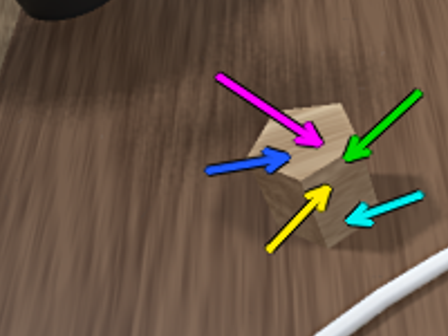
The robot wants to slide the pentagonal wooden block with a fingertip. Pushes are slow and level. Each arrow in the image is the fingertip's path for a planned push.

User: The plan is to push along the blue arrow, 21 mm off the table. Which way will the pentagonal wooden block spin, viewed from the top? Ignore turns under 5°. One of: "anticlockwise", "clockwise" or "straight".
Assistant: clockwise
